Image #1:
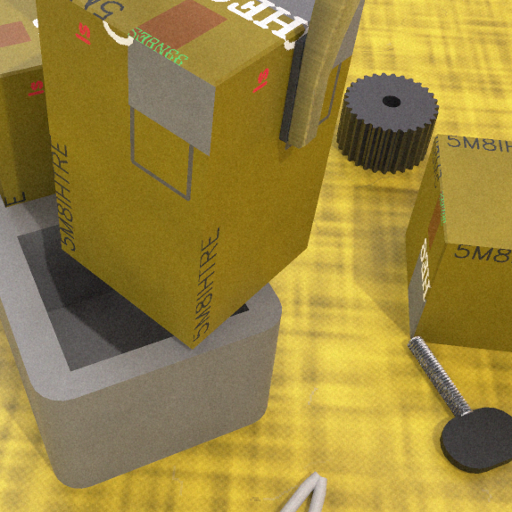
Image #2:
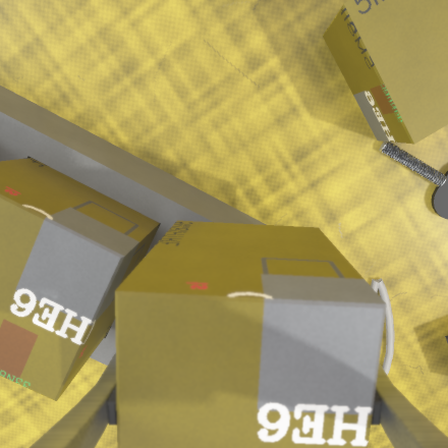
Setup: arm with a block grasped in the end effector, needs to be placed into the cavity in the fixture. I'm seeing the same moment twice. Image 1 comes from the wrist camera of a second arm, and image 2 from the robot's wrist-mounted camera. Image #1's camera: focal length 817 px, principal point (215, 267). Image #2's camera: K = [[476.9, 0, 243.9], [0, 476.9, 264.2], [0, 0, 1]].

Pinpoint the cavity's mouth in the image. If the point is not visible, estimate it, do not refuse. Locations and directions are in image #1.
(129, 272)
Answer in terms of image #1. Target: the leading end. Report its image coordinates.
(186, 250)
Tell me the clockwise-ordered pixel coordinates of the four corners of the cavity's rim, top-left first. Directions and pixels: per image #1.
(16, 236), (178, 190), (249, 310), (70, 371)
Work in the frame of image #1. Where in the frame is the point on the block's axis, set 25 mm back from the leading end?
(190, 188)
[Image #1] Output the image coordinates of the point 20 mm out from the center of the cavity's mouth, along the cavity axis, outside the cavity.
(125, 224)
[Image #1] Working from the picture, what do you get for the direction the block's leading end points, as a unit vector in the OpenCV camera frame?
[-0.07, 0.65, 0.76]
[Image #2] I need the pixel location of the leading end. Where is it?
(244, 290)
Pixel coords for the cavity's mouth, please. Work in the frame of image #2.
(223, 328)
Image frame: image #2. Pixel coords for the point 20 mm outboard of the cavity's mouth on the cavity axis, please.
(219, 351)
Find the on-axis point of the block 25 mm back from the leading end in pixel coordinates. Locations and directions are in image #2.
(244, 313)
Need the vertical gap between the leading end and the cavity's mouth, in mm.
1.6 mm
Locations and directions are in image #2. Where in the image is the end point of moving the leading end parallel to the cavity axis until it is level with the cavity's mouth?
(244, 289)
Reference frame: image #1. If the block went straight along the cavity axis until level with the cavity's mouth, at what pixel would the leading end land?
(186, 253)
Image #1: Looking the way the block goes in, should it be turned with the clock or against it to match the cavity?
With it
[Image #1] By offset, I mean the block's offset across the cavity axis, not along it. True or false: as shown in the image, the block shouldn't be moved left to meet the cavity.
False
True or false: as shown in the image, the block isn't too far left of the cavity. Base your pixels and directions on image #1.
True
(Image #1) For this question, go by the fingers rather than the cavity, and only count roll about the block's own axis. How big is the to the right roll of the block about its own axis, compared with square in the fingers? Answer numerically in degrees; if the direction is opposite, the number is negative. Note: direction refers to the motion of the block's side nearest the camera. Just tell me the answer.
-3
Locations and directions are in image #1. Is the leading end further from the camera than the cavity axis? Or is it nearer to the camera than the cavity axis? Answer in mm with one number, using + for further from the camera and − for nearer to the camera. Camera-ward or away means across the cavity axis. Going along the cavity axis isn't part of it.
+6.4
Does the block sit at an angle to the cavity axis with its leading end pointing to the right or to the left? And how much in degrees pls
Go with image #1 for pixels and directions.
Left, 2°
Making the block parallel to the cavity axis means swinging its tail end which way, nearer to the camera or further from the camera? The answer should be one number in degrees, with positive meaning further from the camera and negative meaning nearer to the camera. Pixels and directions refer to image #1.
0
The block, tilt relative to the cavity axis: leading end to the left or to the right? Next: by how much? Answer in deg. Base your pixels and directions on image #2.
Left, 1°
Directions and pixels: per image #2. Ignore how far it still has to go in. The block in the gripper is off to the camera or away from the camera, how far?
To the camera, 16.9 mm.
